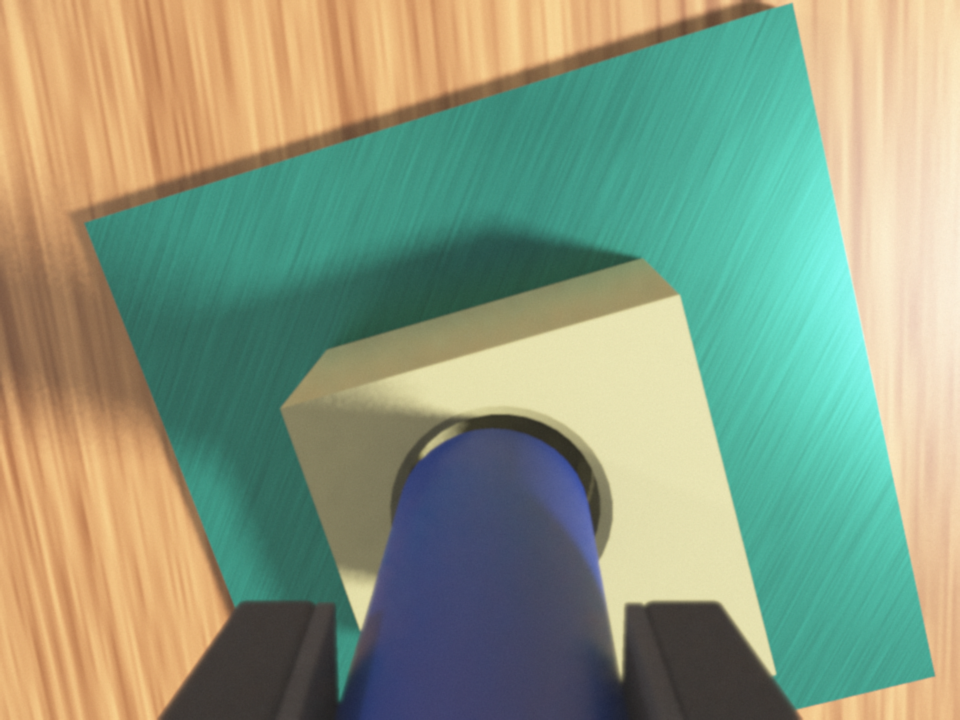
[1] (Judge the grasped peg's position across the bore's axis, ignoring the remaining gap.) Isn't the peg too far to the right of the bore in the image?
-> No
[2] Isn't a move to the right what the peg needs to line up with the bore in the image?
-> Yes
